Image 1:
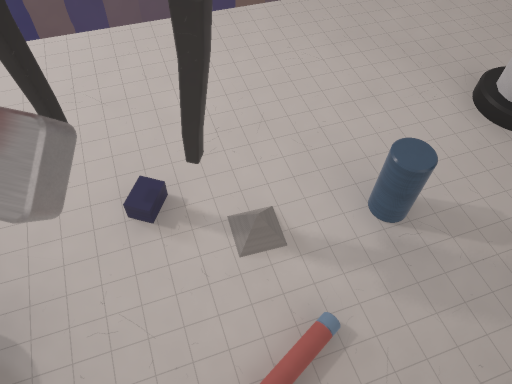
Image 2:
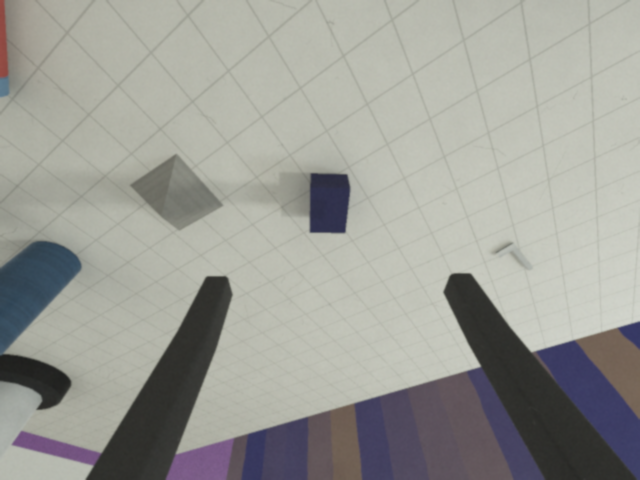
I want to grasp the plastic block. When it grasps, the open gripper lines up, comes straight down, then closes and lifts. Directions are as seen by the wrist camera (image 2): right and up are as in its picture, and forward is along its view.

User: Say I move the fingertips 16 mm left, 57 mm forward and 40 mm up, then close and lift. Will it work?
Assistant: Yes.

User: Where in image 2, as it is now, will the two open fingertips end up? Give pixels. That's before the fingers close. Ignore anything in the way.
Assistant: (234, 208) and (381, 207)

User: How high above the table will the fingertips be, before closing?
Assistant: 10 mm
